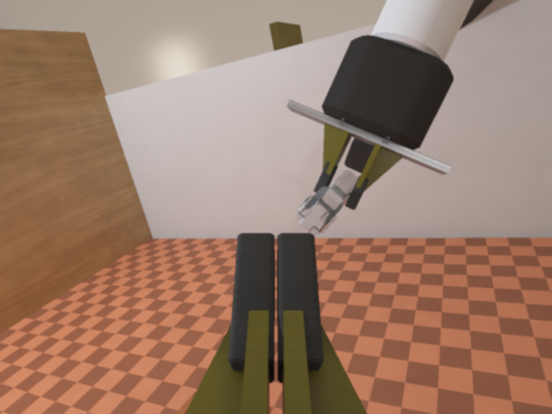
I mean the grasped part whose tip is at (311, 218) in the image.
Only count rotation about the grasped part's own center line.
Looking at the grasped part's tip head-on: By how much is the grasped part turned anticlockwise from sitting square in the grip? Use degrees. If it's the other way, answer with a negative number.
-17

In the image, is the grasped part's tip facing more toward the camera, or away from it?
toward

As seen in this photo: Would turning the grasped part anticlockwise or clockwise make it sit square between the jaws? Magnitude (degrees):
anticlockwise, 17°

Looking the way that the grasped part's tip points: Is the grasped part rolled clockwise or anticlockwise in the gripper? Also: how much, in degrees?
anticlockwise, 17°
